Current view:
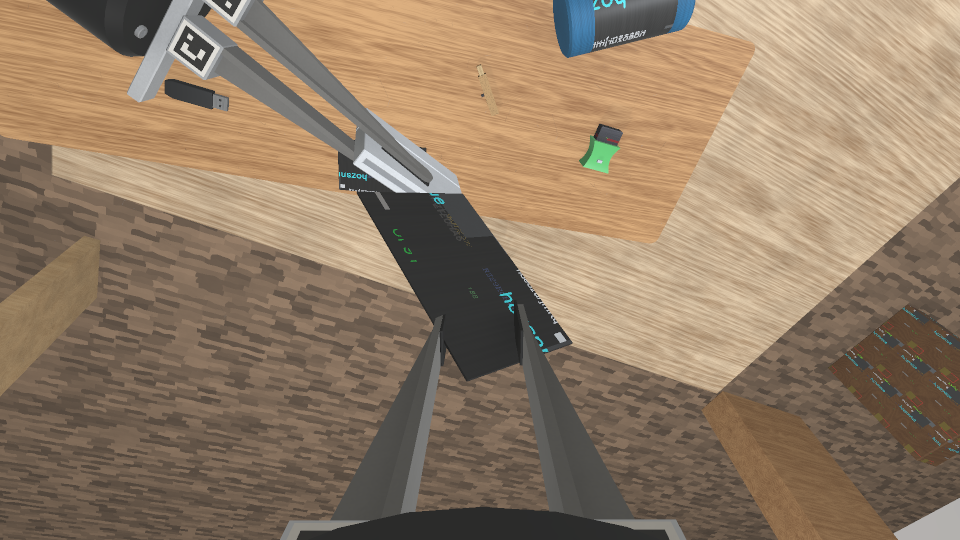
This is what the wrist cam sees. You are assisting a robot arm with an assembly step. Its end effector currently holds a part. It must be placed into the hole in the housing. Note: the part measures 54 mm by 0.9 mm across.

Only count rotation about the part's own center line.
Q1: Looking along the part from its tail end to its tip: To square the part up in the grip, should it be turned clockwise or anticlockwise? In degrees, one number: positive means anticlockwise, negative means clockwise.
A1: 33
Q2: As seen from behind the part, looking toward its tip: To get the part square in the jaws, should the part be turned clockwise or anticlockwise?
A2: Anticlockwise
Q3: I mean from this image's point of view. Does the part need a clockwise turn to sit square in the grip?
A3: No
